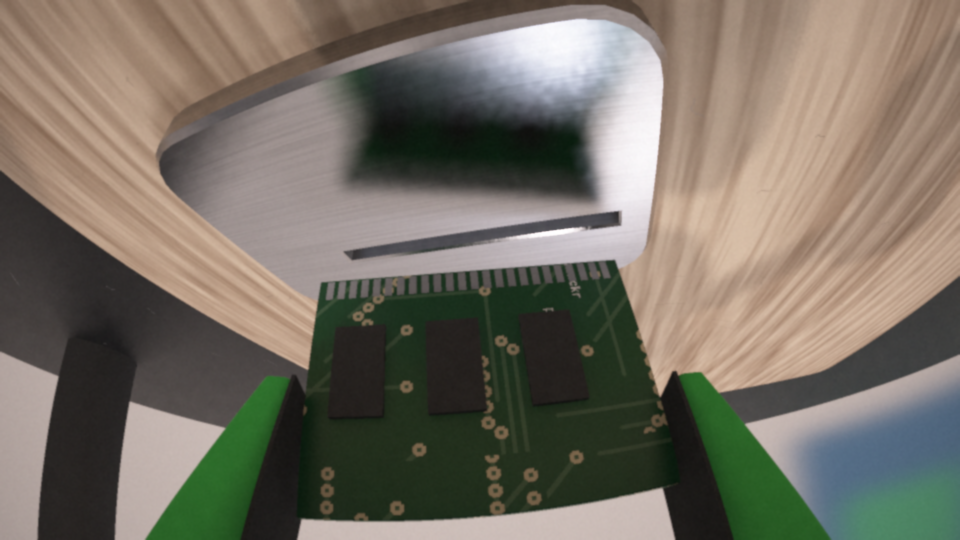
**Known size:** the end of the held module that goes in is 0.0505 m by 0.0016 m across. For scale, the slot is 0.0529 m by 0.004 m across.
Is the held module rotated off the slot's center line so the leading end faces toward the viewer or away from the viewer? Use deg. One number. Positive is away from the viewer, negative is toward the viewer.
10.8
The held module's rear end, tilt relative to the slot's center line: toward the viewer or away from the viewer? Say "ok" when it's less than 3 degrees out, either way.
toward
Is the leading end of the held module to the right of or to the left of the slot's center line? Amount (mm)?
0.7 mm left
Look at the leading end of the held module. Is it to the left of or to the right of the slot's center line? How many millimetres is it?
0.7 mm left
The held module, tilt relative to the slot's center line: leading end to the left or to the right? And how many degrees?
4.5 degrees left
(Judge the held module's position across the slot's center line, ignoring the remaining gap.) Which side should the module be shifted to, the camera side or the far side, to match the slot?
The far side, 2.9 mm.
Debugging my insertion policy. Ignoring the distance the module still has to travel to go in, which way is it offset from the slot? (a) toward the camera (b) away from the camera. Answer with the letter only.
a
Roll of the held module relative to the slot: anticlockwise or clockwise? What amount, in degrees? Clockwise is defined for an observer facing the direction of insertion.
14.2 degrees clockwise
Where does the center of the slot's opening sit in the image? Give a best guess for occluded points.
(473, 238)
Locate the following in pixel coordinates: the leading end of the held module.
(469, 273)
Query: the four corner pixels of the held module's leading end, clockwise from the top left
(324, 281), (611, 259), (609, 264), (326, 286)
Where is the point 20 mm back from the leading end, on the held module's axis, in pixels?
(479, 383)
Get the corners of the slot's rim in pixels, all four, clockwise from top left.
(341, 252), (619, 212), (619, 224), (351, 262)
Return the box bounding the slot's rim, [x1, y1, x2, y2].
[341, 212, 619, 262]
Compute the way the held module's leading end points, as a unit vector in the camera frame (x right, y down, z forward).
[-0.09, -0.77, 0.63]
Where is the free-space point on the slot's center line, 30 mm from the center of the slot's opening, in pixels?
(473, 404)
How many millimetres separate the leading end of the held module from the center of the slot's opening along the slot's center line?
8.6 mm
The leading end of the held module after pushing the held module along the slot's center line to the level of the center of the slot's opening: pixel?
(469, 229)
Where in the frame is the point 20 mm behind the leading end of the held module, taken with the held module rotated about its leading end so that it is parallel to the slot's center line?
(468, 392)
